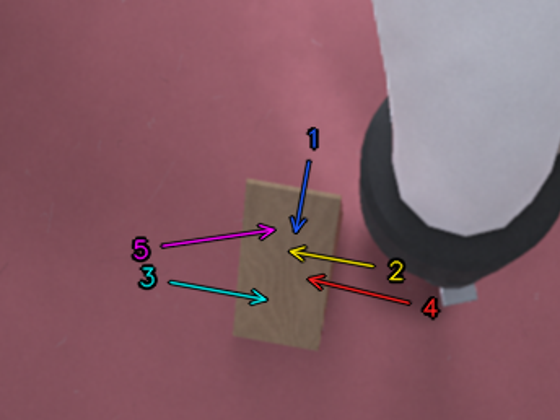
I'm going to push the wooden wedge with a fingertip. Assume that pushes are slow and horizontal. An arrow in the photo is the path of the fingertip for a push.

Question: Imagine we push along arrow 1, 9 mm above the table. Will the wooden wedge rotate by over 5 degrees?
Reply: No.
